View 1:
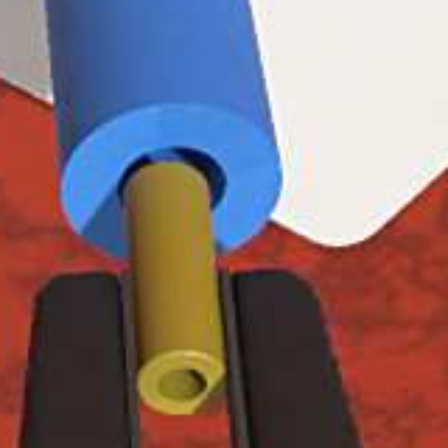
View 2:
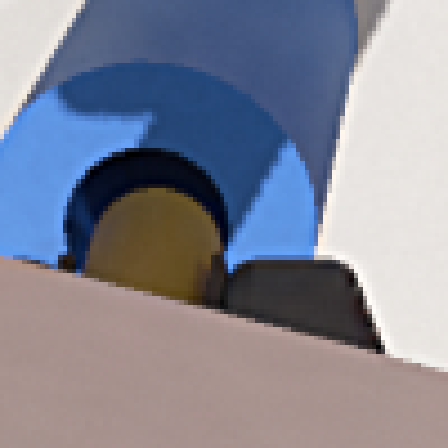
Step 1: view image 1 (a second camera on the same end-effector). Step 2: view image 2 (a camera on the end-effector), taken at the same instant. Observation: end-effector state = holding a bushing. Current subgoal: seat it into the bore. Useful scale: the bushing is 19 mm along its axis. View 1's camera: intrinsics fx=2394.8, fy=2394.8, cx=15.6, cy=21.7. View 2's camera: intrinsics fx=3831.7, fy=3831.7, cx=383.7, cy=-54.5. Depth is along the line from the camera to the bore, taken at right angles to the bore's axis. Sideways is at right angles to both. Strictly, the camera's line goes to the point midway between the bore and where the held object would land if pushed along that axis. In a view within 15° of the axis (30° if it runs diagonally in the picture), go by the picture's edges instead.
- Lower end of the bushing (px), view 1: (166, 193)
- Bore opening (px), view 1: (172, 187)
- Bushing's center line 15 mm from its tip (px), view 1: (178, 342)
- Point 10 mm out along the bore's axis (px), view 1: (185, 283)
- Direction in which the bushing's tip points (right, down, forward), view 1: [-0.01, -0.63, 0.78]
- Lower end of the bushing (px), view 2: (156, 251)
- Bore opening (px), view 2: (146, 228)
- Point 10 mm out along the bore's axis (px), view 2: (126, 281)
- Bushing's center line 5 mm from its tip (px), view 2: (150, 279)
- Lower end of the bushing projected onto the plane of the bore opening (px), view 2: (159, 244)
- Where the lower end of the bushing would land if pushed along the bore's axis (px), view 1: (164, 179)
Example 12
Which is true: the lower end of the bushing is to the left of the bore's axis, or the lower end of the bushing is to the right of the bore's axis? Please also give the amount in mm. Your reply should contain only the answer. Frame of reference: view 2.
Right, 0.8 mm
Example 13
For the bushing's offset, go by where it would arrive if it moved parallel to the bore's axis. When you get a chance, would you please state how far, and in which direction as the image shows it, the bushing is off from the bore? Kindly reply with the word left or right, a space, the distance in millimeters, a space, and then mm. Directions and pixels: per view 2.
right 0.8 mm
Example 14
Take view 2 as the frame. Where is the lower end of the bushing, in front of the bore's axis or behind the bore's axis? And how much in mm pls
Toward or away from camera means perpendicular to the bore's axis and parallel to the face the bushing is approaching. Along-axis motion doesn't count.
Behind, 0.5 mm
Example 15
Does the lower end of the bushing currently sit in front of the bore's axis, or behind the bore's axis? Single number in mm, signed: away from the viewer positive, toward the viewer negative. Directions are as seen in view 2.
+0.5
